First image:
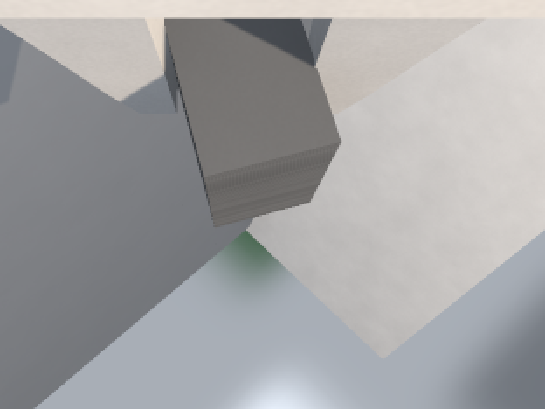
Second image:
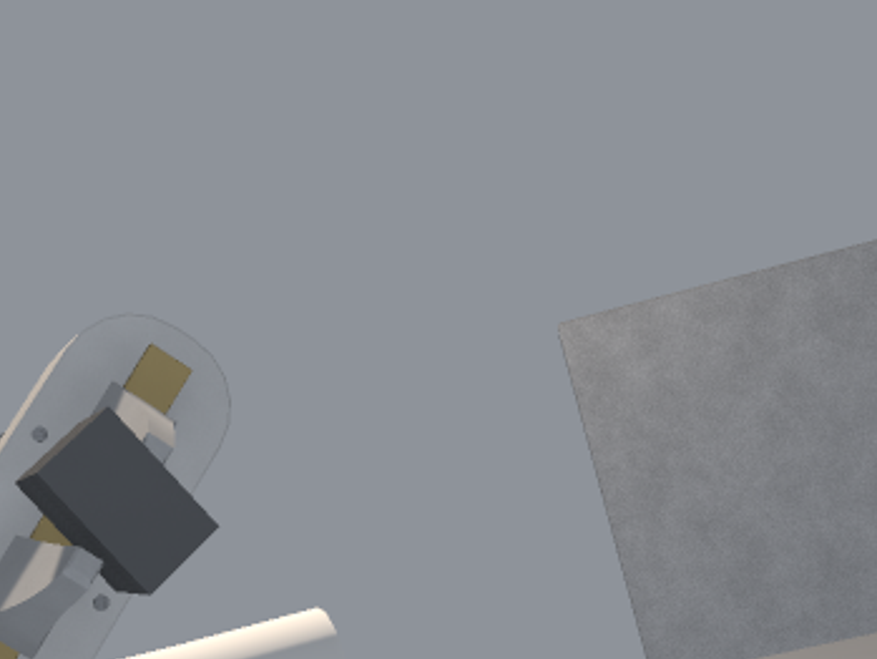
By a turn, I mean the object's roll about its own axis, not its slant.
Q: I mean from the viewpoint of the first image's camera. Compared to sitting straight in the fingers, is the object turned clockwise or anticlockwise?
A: anticlockwise
